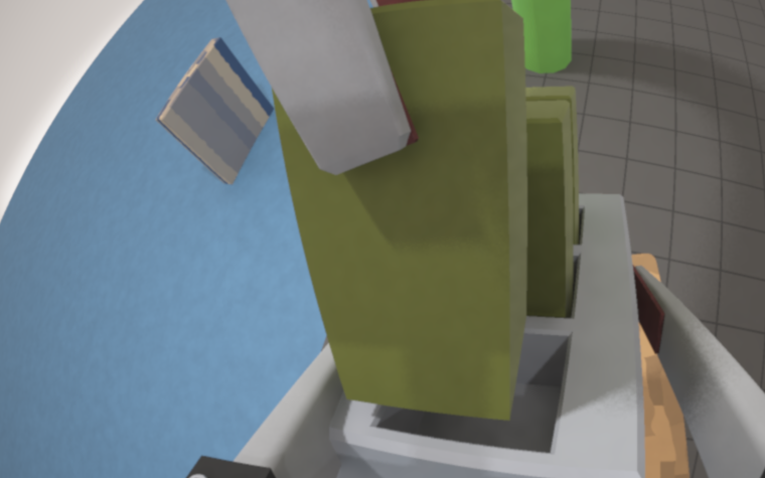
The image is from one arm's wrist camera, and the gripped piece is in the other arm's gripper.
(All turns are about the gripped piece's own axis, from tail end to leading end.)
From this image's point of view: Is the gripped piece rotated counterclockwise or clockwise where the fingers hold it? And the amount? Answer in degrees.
counterclockwise, 4°
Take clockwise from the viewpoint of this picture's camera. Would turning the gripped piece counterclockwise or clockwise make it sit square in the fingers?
clockwise
